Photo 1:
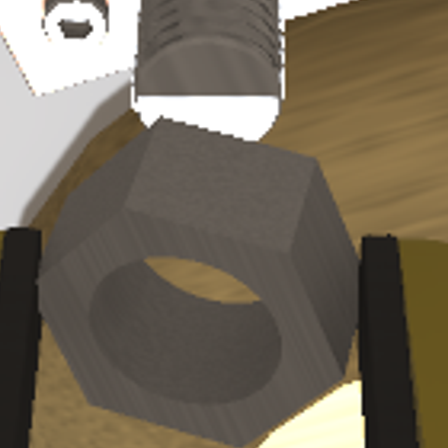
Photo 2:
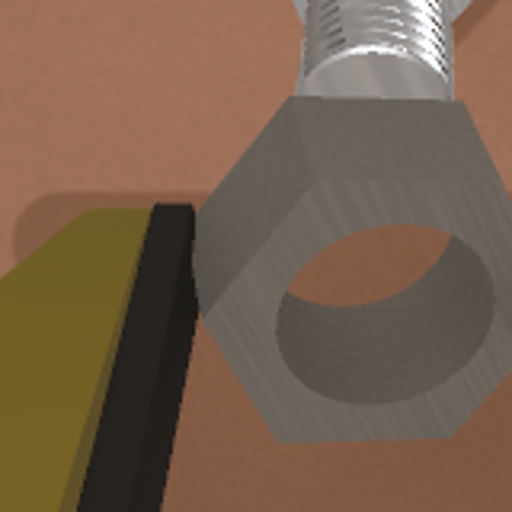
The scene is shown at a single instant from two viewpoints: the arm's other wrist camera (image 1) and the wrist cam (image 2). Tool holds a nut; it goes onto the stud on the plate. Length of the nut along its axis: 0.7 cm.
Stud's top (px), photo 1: (208, 100)
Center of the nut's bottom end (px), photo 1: (218, 232)
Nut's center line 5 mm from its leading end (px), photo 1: (193, 305)
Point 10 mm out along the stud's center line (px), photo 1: (206, 231)
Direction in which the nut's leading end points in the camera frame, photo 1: [0.23, -0.54, 0.81]
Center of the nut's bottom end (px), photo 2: (355, 223)
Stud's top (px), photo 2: (374, 116)
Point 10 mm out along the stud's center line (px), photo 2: (368, 236)
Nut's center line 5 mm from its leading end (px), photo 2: (378, 291)
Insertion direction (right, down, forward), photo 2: [-0.01, -0.52, 0.85]
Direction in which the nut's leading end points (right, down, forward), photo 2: [-0.23, -0.50, 0.83]
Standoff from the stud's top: 9.6 mm
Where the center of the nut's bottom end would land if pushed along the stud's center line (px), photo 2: (362, 109)
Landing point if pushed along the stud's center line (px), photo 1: (219, 106)
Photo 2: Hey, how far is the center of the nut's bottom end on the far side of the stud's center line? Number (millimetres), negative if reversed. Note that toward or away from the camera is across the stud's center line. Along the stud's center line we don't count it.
-0.4
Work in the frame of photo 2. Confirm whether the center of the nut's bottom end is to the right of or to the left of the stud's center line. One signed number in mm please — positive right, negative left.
-0.6
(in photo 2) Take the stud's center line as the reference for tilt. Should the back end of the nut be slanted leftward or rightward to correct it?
It should be slanted leftward.
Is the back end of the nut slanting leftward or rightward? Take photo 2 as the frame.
It slants rightward.
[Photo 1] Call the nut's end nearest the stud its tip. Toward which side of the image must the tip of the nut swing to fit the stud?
Left
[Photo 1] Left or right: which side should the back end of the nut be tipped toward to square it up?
Right
